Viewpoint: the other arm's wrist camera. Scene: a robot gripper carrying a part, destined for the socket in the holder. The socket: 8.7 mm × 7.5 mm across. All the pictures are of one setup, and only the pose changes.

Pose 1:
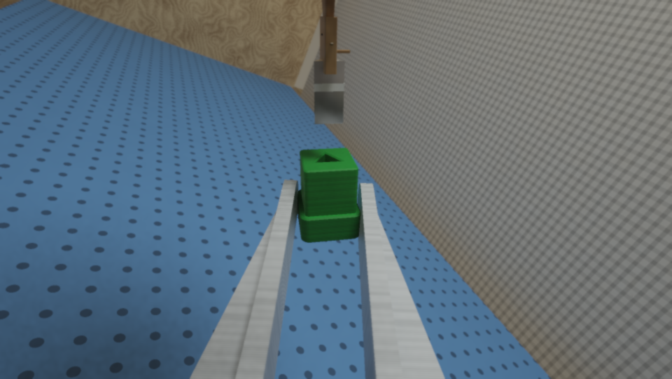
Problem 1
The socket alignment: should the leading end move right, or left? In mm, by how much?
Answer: 0 mm
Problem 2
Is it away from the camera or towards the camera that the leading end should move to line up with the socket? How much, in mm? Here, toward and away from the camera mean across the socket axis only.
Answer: 0 mm
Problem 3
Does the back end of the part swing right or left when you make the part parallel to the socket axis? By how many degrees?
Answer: 0.0°
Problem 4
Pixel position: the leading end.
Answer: (327, 121)
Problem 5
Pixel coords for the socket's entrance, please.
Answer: (327, 158)
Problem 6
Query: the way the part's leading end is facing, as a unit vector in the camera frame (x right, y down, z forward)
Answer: [-0.02, 0.89, 0.46]
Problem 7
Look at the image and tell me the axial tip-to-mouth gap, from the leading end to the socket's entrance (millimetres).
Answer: 12

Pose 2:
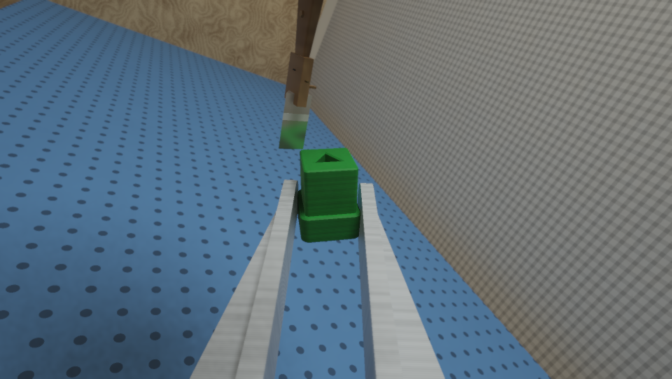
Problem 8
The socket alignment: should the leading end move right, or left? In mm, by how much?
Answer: 12 mm right
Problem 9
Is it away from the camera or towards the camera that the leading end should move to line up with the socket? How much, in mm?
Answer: 5 mm towards
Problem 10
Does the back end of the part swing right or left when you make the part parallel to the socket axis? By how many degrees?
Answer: 10.8° left
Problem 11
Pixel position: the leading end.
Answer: (288, 146)
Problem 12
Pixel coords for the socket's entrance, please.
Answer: (327, 158)
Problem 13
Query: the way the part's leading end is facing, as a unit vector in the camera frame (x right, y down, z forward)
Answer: [-0.20, 0.89, 0.41]
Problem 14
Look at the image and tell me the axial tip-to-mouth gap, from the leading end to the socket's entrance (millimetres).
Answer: 2

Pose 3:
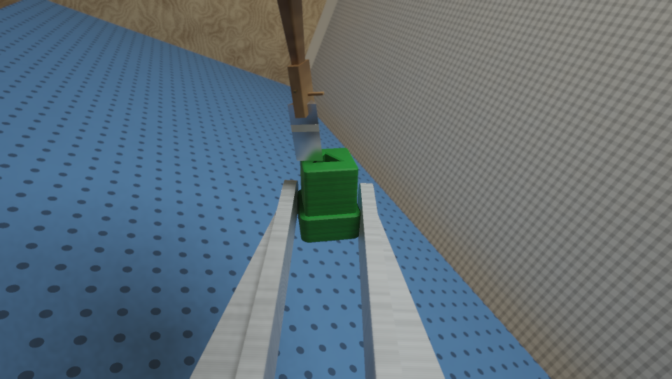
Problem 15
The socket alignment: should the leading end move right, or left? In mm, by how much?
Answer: 5 mm right
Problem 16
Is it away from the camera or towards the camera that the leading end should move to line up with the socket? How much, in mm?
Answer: 1 mm away
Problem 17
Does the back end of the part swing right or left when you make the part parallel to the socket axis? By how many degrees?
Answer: 6.3° right
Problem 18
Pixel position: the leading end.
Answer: (311, 157)
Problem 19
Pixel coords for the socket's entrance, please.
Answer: (327, 158)
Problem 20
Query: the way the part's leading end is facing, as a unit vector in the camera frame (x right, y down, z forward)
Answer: [0.09, 0.87, 0.48]
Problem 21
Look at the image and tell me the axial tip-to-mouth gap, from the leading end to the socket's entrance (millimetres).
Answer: 1

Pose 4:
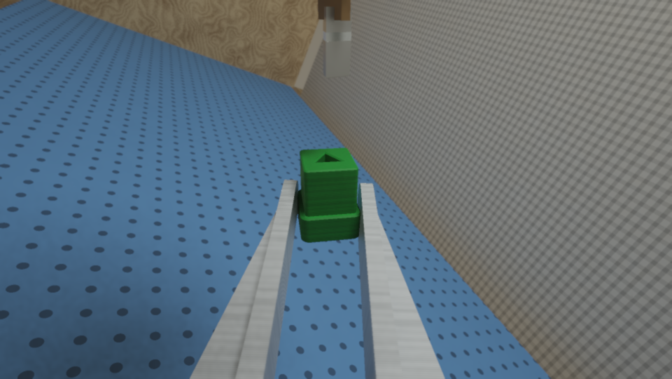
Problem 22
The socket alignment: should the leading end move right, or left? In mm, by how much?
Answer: 1 mm left
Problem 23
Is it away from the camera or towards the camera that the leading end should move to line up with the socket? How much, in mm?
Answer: 1 mm towards
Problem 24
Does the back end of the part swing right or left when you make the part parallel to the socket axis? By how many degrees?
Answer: 0.0°
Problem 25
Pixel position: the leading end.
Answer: (333, 76)
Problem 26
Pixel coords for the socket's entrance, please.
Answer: (327, 158)
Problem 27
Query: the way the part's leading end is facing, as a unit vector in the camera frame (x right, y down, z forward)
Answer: [-0.02, 0.89, 0.46]
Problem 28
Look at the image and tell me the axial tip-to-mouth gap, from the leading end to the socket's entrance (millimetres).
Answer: 24

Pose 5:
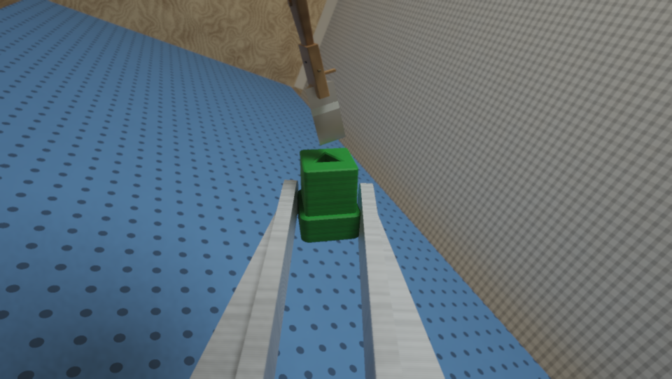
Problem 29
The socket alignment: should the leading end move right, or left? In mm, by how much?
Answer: 1 mm left
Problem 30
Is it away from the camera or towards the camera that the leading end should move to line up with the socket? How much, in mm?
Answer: 1 mm towards
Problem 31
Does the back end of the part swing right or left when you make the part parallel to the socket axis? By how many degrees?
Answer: 13.2° right
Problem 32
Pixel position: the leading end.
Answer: (330, 138)
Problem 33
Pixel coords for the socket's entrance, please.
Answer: (327, 158)
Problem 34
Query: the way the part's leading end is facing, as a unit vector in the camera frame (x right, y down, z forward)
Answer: [0.21, 0.83, 0.51]
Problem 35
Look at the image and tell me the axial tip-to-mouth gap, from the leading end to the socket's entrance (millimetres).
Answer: 6
